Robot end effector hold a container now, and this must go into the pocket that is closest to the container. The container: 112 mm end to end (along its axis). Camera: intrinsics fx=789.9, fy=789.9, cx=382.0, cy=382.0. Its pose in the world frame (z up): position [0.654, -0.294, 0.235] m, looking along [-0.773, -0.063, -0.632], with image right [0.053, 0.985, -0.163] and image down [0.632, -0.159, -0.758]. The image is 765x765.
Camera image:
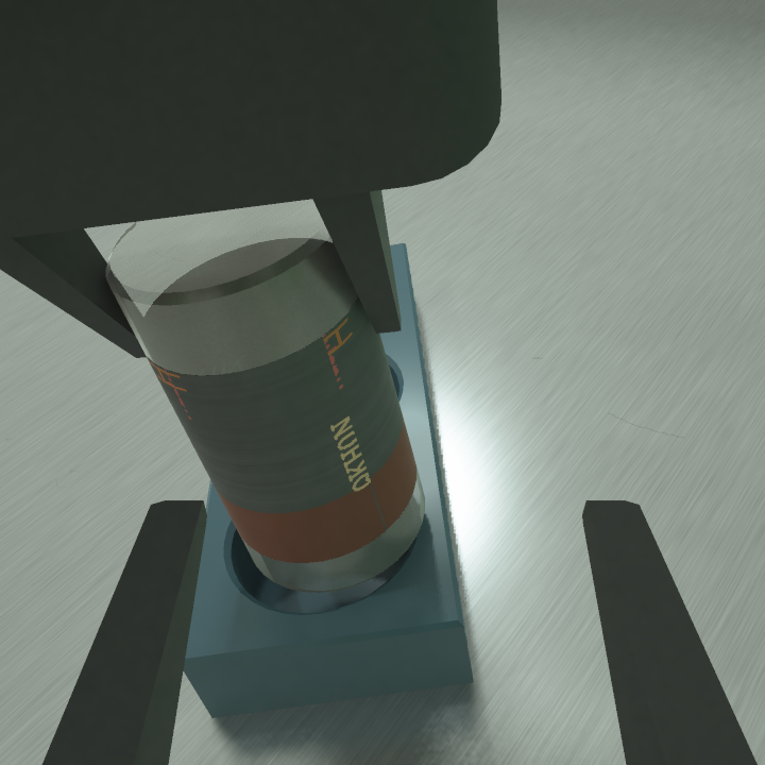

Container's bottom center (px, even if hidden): (336, 518)
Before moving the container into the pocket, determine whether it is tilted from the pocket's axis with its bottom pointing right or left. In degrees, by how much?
3 deg right
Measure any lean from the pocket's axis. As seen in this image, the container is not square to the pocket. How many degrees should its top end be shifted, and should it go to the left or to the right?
3 degrees, to the right
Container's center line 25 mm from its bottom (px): (316, 467)
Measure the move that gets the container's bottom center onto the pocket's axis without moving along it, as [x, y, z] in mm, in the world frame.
[-0.5, -6.4, 0.0]
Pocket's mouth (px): (320, 528)
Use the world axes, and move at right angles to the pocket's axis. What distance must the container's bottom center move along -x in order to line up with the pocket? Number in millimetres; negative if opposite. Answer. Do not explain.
+0.5
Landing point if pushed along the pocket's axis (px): (339, 526)
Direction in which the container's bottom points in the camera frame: [0.22, 0.75, 0.63]
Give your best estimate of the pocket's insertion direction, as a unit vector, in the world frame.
[0.00, 0.00, -1.00]
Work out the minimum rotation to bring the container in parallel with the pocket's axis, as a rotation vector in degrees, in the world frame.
[-3, 0, 0]
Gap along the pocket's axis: 4.3 mm
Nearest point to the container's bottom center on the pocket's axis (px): (318, 520)
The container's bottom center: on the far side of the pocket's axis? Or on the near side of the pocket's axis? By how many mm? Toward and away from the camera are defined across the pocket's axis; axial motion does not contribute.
2.0 mm to the near side
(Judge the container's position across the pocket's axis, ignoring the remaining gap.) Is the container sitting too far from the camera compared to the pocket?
No
